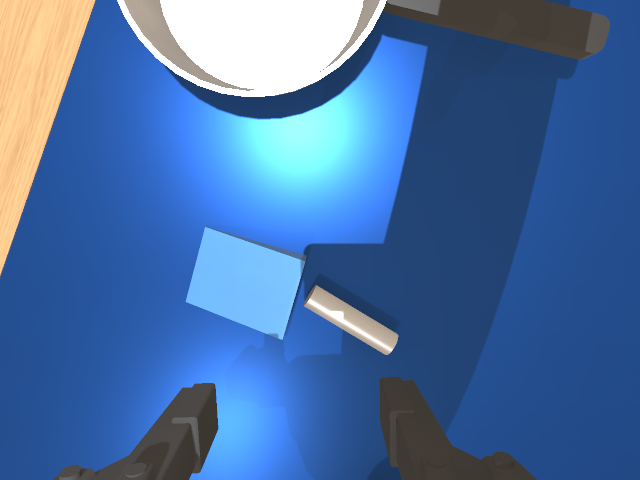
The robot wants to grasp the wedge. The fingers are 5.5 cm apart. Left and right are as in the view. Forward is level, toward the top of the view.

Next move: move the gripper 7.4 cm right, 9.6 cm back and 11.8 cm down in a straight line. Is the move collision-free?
Yes.
